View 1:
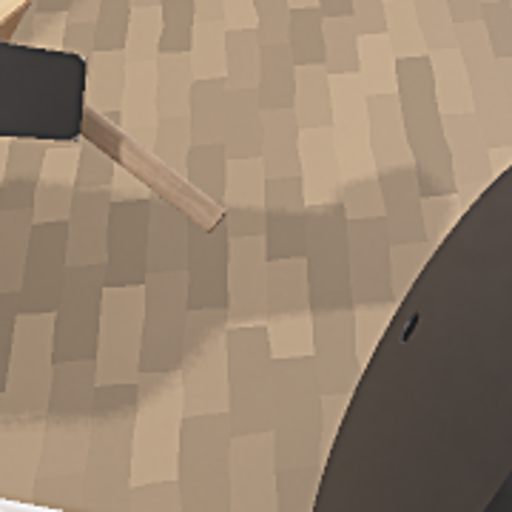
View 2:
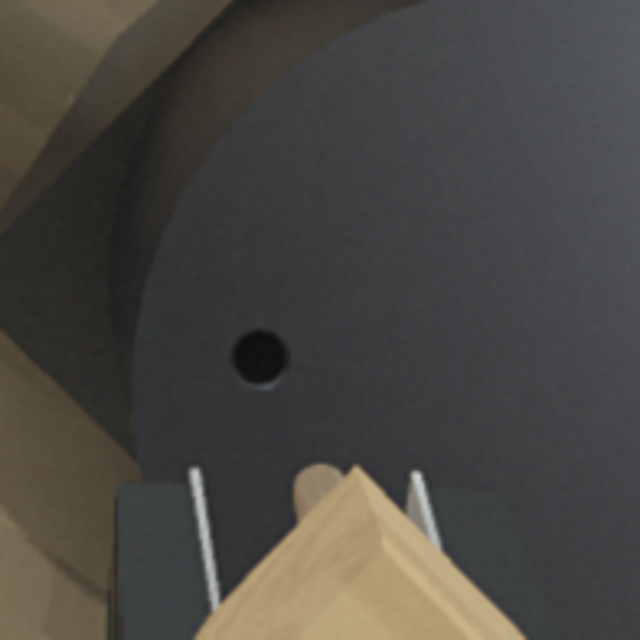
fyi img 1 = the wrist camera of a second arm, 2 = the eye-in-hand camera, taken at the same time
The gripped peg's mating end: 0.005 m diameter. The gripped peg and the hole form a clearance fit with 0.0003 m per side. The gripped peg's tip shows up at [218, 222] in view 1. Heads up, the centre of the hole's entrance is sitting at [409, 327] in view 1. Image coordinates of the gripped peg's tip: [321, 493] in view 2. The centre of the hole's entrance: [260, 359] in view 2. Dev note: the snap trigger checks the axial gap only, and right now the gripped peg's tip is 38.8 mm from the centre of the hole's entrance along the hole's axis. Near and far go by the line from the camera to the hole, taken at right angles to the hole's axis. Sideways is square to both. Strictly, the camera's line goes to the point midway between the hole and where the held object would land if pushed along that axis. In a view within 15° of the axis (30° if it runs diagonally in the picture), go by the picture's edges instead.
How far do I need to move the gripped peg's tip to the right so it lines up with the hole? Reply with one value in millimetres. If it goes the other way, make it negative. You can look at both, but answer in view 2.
-0.4
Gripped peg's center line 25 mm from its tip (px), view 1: [100, 131]
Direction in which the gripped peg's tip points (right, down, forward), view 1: [0.78, 0.62, 0.13]
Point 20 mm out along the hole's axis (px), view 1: [313, 273]
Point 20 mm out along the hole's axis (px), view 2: [286, 420]
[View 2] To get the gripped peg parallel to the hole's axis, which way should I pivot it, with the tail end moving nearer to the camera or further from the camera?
Further
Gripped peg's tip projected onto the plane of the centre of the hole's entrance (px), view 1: [409, 329]
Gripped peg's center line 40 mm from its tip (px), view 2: [352, 607]
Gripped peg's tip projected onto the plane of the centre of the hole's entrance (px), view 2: [265, 362]
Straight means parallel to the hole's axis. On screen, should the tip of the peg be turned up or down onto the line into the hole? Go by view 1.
up
